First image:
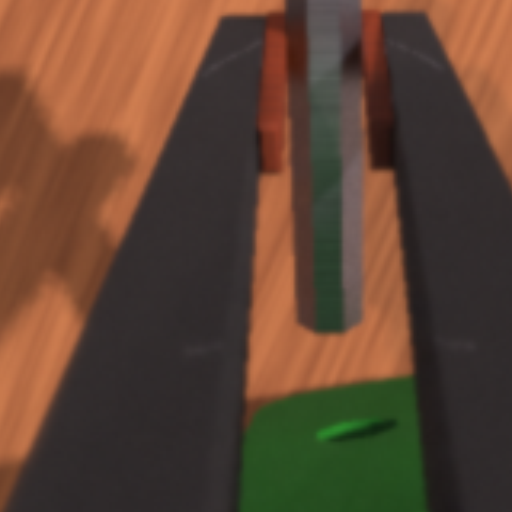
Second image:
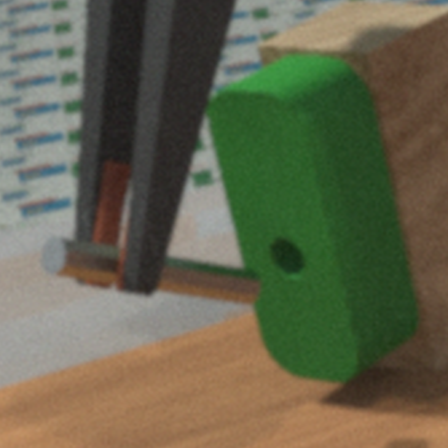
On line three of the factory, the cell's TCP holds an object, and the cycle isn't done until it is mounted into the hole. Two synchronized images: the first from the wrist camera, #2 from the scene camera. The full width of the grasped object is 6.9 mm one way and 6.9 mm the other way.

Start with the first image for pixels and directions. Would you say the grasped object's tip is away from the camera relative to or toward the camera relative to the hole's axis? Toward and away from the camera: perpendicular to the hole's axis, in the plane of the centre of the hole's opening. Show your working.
The first image: leading end at (329, 314), hole at (357, 429)
The second image: leading end at (248, 287), hole at (287, 257)
Let g be the gap along the axis, d the offset away from the first image's camera, and s the offset to the right in the first image
s ≈ -0.8 mm
In the first image it looks 12.5 mm out along the axis: 0.98 g + 0.22 d = 12.5
In the second image it looks 1.1 mm across the axis (down is positive): 0.92 d - 0.4 s = 1.1
Solving: g = 12.6 mm, d = 0.8 mm
Answer: away
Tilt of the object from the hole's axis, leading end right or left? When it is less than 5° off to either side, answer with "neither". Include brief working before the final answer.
Leading end at (329, 314)
30 mm back along its center line: (324, 53)
If it were straight, that would be at (281, 33)
The difference has a component of 37.0 px right
At about 10.09 px/mm, that's 37.0 / 10.09 = 3.7 mm
Its tail end leans asin(3.7 / 30) = 7° that way, so its leading end points left
Answer: left
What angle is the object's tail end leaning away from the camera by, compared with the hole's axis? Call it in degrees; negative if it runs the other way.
-30
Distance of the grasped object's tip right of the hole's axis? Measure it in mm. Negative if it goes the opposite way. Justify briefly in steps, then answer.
Leading end at (329, 314), hole at (357, 429)
Gap along the axis ≈ 12.6 mm
Pushed straight in, it lands at (349, 429)
Its miss has a component of 7.2 px left
Scale that way ≈ 9.59 px/mm
Offset = 7.2 / 9.59 = 0.8 mm
Answer: -0.8
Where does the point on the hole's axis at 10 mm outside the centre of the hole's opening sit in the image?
(340, 338)
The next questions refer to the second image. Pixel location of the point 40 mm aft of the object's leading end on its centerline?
(72, 258)
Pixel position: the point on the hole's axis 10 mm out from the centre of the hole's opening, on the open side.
(253, 277)
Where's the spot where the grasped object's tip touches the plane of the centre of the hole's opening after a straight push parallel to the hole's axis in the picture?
(291, 261)
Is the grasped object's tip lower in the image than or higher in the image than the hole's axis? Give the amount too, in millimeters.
lower, 1.1 mm
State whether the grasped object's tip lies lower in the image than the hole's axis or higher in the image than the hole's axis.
lower
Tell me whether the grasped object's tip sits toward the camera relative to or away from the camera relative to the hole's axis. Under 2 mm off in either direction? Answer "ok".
ok
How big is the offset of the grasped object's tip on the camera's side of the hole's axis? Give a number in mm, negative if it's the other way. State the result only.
0.3
